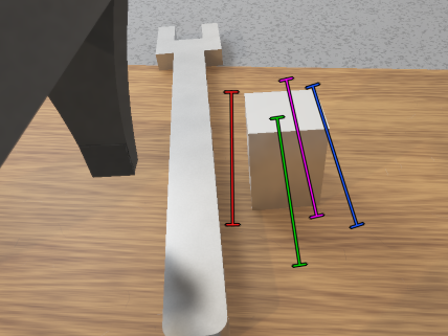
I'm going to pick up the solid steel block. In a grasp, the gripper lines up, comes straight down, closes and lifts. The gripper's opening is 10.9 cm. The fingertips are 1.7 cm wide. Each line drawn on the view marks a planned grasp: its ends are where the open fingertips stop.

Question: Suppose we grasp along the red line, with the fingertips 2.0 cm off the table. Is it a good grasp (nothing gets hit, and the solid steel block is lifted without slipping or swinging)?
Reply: No.
